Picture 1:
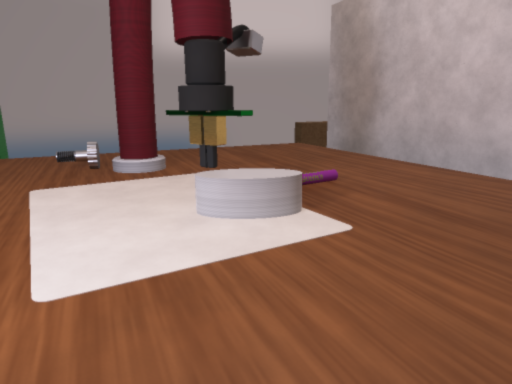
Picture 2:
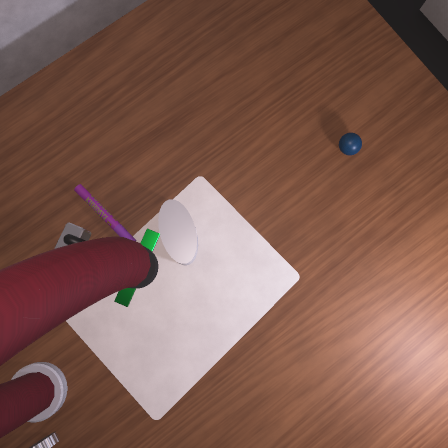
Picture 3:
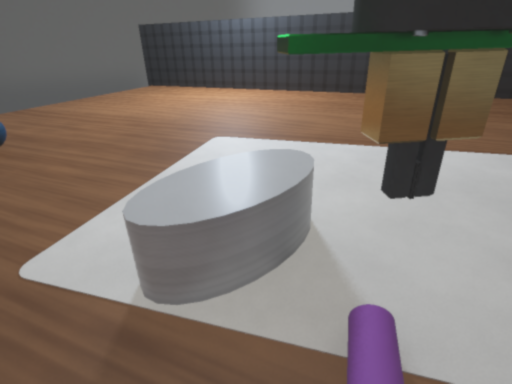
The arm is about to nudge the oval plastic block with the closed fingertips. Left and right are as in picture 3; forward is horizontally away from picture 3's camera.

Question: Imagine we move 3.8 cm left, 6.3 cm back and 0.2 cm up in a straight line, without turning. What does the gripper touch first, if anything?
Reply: Nothing
